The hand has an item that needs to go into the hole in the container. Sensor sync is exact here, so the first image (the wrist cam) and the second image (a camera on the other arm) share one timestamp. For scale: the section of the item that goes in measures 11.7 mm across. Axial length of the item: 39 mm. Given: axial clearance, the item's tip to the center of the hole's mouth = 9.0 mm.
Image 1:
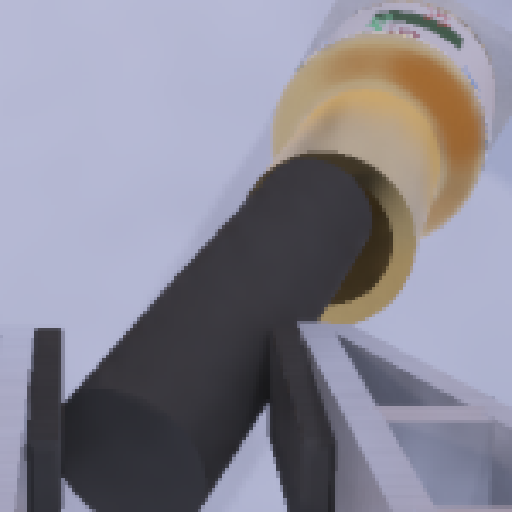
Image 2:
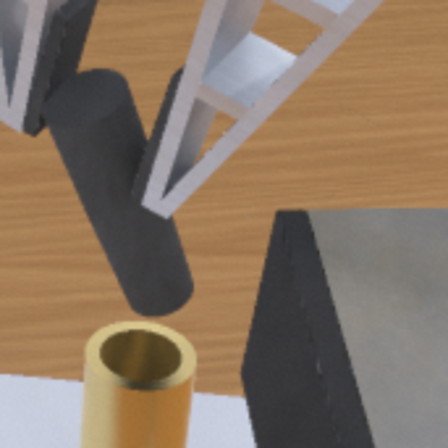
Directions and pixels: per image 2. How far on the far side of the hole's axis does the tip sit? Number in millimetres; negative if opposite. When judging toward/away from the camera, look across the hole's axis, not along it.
4.3

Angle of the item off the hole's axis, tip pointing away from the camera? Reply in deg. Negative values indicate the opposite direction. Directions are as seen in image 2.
10.5

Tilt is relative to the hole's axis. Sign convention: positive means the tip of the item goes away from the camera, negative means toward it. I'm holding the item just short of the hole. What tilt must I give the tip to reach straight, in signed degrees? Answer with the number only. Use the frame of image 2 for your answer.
-10.5

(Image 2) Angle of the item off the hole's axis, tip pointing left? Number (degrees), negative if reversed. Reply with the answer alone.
-19.4

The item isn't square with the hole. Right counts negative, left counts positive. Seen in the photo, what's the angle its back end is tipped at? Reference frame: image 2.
19.4°
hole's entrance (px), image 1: (325, 239)
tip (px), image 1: (316, 210)
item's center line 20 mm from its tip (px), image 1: (228, 327)
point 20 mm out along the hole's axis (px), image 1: (297, 294)
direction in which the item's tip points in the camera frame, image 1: [0.43, -0.40, 0.81]
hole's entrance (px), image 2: (140, 354)
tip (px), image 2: (160, 292)
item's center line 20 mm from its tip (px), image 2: (123, 196)
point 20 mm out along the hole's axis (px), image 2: (150, 246)
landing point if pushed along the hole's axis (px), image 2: (156, 339)
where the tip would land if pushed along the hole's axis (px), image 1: (328, 189)

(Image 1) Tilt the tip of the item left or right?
Left

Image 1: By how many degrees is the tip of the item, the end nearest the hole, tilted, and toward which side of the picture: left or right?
13.6° to the right
